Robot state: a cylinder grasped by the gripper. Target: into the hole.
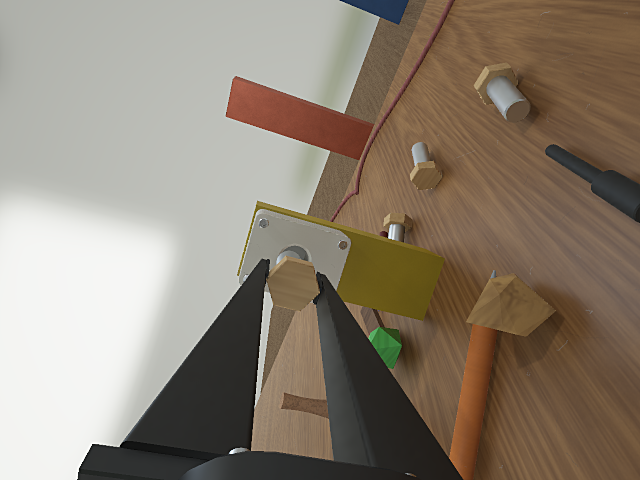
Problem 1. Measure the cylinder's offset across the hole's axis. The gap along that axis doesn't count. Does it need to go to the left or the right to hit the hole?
right

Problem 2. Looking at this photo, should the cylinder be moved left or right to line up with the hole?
It should be moved right.

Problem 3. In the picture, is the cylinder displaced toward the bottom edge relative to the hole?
No
